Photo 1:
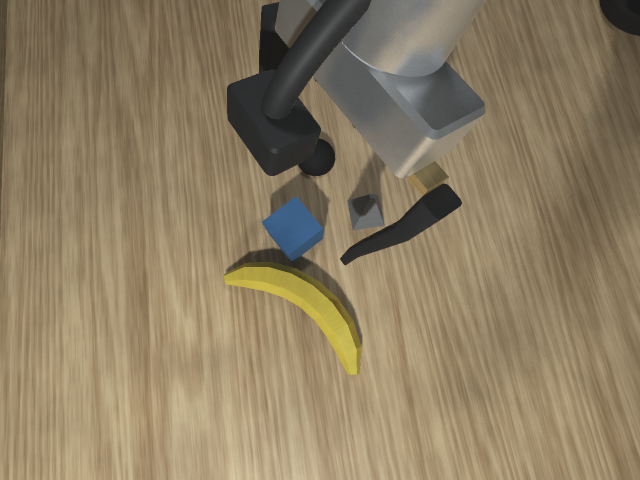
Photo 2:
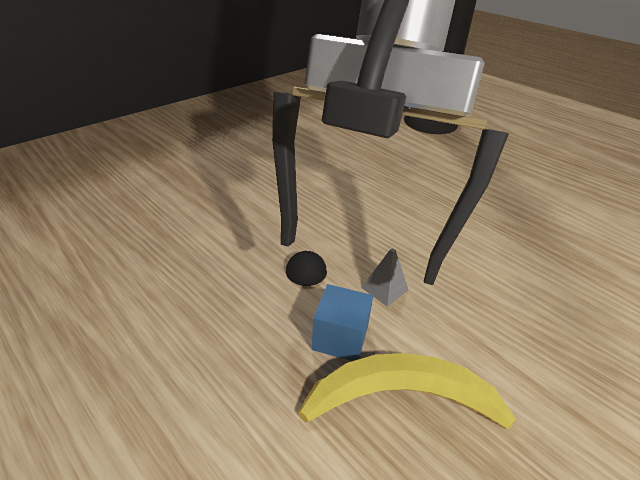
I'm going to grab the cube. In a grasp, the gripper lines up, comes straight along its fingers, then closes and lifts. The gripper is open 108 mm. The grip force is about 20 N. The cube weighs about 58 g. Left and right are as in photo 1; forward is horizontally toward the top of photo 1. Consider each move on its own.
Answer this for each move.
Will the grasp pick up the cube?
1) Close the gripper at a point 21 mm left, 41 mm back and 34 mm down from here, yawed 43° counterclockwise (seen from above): No.
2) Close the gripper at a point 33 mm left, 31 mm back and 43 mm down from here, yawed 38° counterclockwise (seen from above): No.
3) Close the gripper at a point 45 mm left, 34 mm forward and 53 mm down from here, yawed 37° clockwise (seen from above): No.
